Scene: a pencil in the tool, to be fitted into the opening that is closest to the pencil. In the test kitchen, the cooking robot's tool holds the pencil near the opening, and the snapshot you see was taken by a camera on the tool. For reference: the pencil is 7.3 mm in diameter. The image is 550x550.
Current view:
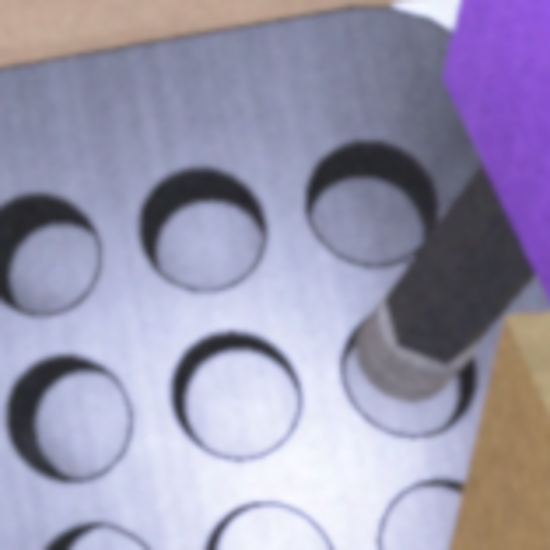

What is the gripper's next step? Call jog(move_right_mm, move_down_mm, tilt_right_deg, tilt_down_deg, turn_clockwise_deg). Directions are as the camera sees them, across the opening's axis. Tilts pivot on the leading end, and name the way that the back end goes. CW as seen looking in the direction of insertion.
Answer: jog(1.3, -0.1, -14, 15, 0)
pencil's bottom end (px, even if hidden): (400, 359)
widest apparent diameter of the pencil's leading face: 74 px
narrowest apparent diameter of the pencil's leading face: 62 px
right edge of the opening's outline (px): (472, 370)
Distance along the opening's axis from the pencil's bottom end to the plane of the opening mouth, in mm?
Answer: Hard to tell from nearly end-on: about 12 to 35 mm. A side view would help.
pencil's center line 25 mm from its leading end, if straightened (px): (412, 337)
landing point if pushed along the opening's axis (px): (392, 373)
